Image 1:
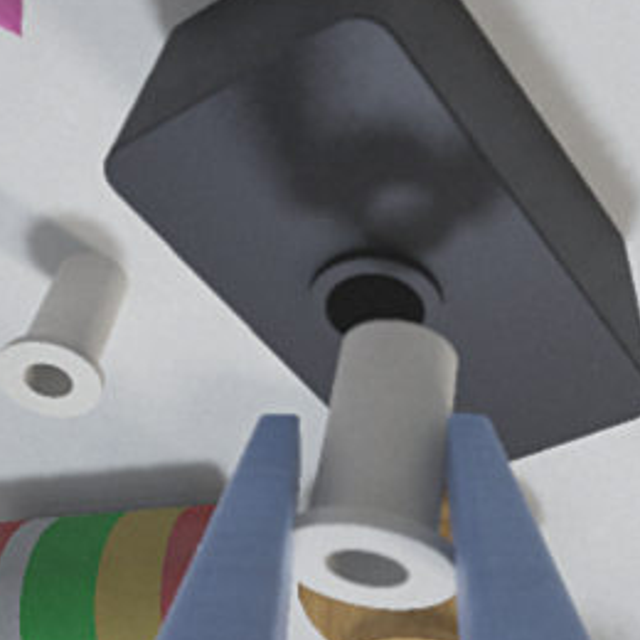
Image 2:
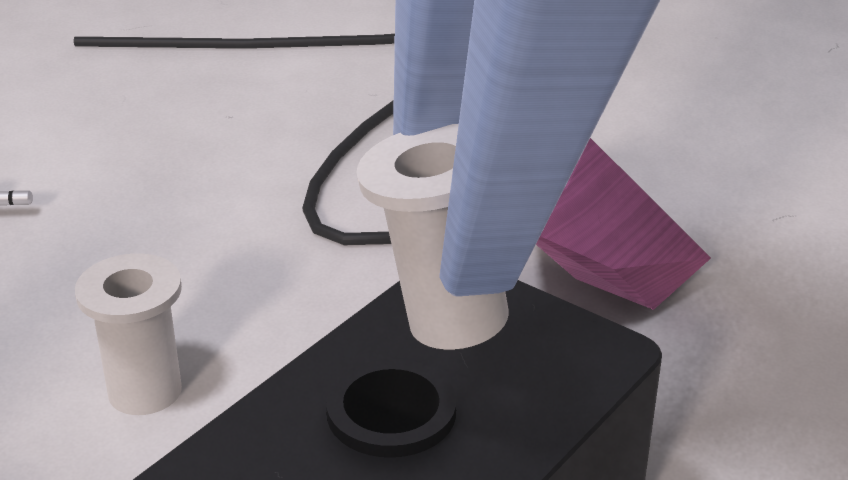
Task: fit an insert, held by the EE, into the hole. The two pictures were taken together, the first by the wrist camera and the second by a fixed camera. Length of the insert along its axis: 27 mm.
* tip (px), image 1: (399, 355)
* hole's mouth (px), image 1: (374, 310)
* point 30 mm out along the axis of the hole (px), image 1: (357, 485)
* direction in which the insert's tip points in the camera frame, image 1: [0.16, -0.67, 0.72]
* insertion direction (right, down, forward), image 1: [0.09, -0.55, 0.83]
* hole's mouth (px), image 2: (391, 400)
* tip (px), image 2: (458, 317)
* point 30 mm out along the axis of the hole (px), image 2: (388, 242)
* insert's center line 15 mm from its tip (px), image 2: (442, 233)
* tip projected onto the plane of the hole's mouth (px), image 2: (457, 405)
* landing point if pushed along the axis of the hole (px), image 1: (405, 264)

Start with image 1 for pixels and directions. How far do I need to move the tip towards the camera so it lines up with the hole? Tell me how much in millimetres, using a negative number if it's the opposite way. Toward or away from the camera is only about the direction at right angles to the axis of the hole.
-9.6

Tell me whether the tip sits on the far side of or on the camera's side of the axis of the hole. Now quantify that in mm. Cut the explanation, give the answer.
9.6 mm to the camera's side

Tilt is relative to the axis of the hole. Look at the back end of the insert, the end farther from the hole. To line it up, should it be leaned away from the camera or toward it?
Toward it

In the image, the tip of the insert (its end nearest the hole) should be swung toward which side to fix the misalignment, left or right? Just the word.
left

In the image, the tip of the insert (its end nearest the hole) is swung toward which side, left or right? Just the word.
right

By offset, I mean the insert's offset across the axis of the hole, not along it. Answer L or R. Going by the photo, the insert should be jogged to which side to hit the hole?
L

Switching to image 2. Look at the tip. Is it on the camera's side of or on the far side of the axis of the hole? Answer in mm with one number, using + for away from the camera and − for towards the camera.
-1.2

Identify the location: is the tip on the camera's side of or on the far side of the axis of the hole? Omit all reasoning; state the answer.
camera's side

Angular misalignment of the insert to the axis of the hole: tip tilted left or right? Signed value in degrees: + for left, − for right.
-10

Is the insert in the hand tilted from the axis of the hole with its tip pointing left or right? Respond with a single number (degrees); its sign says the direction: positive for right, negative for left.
10
